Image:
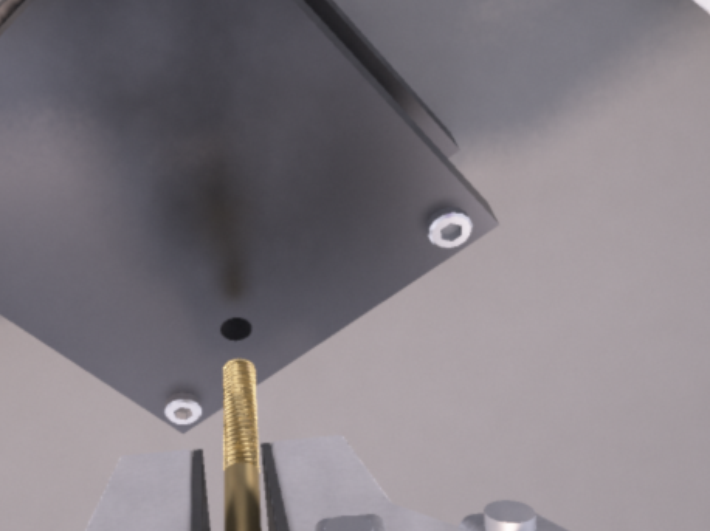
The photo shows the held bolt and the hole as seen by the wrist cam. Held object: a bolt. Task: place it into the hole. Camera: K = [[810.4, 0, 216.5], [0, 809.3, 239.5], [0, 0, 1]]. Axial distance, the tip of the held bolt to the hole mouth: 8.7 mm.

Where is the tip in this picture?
[239, 368]
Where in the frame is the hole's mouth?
[236, 329]
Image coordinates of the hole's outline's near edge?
[235, 317]
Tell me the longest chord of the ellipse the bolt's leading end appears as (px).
31
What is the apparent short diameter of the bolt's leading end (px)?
21
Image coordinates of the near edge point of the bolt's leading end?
[238, 357]
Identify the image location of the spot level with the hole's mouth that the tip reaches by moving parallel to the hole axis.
[236, 329]
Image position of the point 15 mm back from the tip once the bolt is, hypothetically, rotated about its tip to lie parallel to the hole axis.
[244, 446]
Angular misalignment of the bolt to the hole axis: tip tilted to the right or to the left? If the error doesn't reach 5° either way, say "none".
none
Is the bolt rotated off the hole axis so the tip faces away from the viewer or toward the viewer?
toward
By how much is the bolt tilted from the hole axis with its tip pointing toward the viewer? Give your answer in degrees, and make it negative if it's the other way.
+3
